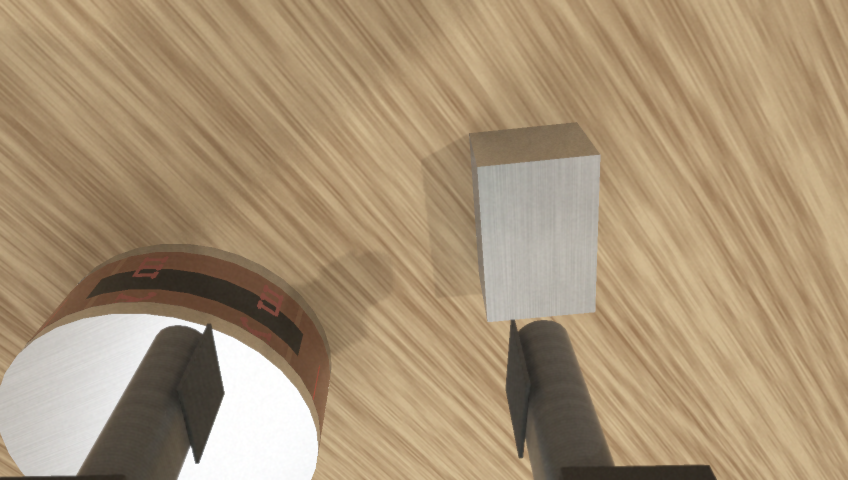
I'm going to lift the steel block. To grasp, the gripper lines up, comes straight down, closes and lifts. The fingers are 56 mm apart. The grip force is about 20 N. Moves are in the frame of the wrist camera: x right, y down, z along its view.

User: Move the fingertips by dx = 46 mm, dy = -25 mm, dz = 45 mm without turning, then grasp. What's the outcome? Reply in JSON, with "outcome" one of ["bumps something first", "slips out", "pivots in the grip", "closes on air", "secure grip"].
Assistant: {"outcome": "secure grip"}

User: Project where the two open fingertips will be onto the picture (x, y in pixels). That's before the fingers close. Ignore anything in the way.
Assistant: [449, 234] and [660, 232]

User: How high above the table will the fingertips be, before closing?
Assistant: 15 mm

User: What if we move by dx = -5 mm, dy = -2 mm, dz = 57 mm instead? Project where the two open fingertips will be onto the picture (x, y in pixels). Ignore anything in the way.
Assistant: [264, 315] and [462, 312]

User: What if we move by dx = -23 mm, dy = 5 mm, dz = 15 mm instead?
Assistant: [135, 369] and [394, 366]

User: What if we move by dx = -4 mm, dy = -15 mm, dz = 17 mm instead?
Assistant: [223, 275] and [478, 272]

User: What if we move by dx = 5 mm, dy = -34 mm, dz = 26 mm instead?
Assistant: [274, 192] and [513, 190]
